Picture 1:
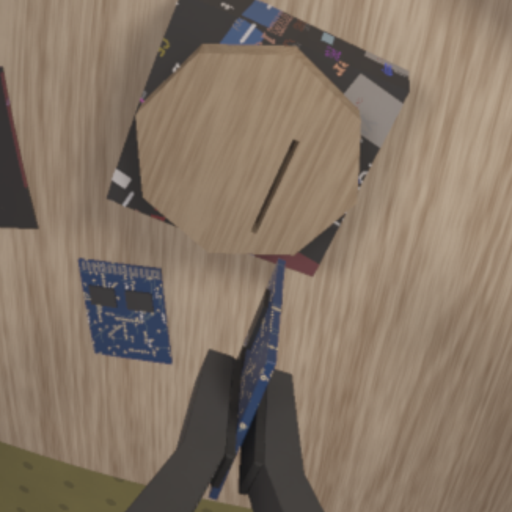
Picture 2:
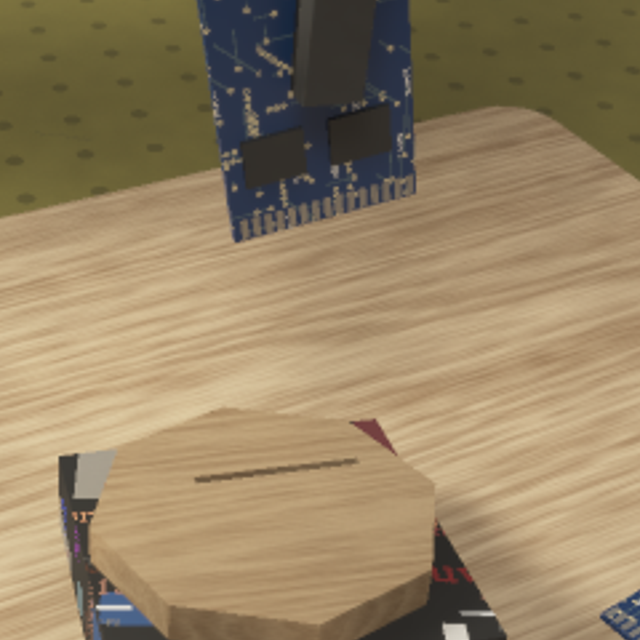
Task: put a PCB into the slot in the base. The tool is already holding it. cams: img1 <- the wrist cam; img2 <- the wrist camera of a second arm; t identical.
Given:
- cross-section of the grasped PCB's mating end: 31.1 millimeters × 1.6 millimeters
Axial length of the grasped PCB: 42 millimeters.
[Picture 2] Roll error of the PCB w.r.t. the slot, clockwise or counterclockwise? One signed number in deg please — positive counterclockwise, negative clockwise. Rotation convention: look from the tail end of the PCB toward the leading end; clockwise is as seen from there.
1

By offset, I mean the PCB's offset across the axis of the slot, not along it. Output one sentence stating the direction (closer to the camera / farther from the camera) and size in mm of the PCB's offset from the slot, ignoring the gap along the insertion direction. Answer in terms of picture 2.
The PCB is 1.6 mm farther from the camera.

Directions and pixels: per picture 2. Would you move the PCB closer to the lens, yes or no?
Yes

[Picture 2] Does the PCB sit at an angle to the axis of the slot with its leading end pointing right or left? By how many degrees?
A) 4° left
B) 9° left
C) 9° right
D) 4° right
C

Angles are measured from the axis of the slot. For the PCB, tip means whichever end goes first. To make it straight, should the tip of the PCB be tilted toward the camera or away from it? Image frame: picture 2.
The tip should be tilted 9° toward the camera.

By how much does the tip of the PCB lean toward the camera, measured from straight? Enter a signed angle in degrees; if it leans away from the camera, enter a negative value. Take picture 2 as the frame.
-9°

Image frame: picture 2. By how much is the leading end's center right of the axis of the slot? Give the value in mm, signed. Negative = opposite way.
4.7
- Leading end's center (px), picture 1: x=256, y=320
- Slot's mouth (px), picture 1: x=273, y=188
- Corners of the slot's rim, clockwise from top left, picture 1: x=292, y=138, x=299, y=141, x=256, y=234, x=250, y=231
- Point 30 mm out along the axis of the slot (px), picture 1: x=268, y=249
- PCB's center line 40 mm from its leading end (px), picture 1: x=240, y=427
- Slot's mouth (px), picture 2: x=277, y=470
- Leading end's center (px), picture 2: x=324, y=216
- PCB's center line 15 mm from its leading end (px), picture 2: x=316, y=135
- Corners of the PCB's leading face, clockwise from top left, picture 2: x=232, y=239, x=412, y=189, x=416, y=194, x=234, y=244
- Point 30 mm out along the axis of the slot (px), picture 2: x=287, y=330
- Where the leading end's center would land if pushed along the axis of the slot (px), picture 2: x=303, y=467
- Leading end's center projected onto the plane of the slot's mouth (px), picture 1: x=267, y=202

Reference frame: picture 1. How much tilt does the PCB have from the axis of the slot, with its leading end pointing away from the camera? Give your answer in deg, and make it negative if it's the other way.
12
